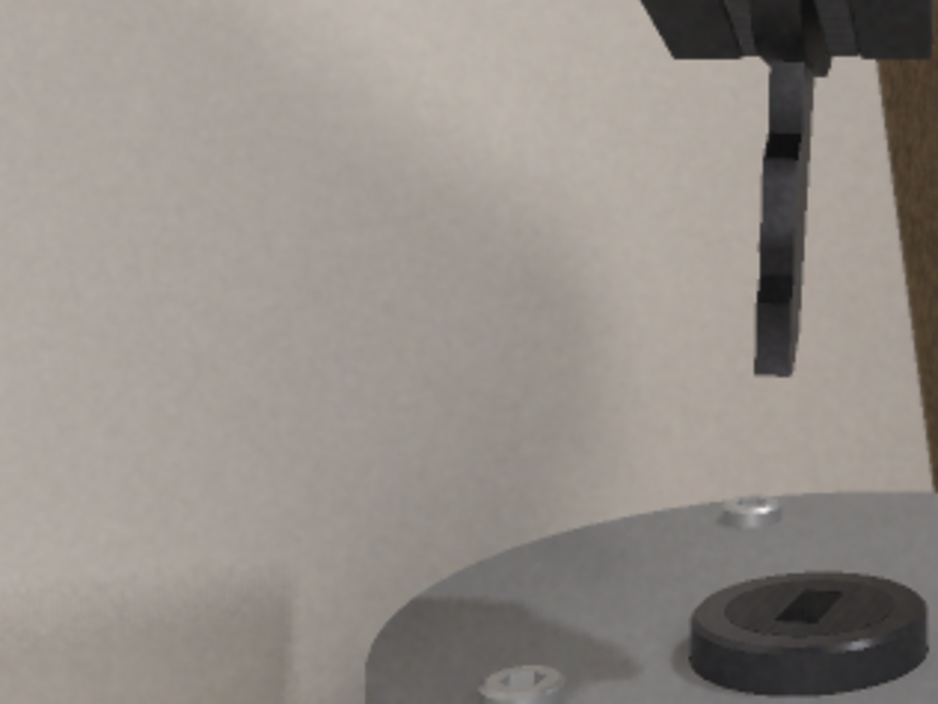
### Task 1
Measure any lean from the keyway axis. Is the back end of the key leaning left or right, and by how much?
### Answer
Right, 2.9°
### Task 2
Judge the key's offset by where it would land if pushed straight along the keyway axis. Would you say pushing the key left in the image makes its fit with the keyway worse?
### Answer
Yes
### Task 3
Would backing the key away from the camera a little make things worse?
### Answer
No
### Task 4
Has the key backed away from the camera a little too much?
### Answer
No
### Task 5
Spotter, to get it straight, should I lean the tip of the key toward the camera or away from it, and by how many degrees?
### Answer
Away from the camera, 8.2°
